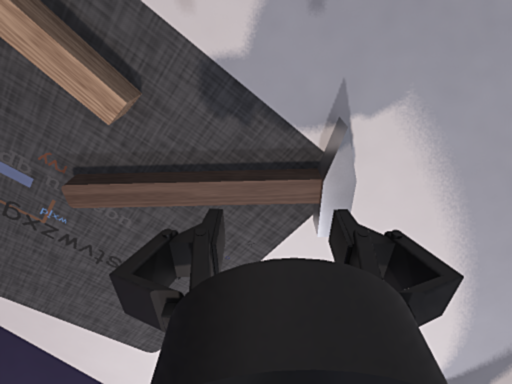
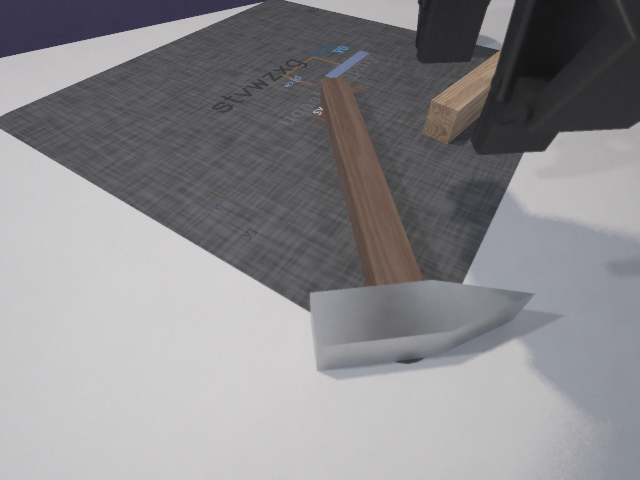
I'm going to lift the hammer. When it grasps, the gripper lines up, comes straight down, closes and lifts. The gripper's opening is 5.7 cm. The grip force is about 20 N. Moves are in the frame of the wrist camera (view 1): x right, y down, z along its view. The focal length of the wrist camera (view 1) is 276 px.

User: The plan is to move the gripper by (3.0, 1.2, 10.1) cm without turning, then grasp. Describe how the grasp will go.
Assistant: A finger hits the hammer on the way in.
